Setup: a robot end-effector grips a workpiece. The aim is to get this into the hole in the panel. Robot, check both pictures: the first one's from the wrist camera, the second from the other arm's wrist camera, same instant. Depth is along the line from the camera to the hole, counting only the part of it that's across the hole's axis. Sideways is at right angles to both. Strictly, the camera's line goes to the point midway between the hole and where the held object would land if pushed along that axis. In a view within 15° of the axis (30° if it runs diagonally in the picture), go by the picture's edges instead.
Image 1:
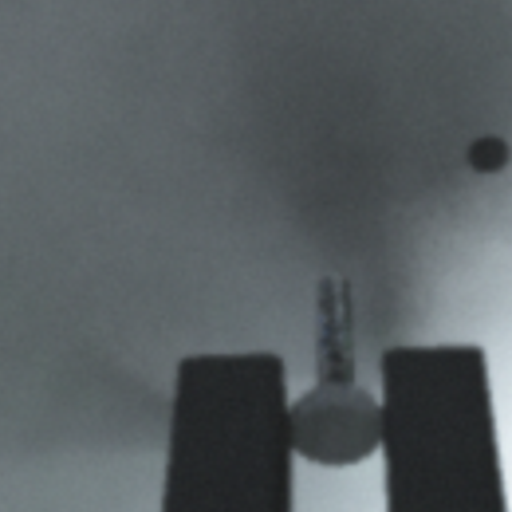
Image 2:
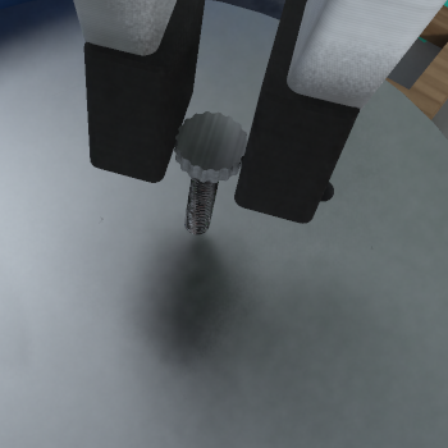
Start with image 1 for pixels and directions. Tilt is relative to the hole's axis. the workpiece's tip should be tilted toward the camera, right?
no

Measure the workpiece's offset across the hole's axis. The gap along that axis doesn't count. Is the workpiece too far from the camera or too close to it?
Too far from the camera, by 13.4 mm.

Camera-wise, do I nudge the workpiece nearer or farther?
nearer

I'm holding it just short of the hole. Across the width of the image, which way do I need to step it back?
To the right.

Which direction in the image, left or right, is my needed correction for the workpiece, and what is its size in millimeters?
Right, 18.8 mm

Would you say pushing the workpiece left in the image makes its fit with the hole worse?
Yes
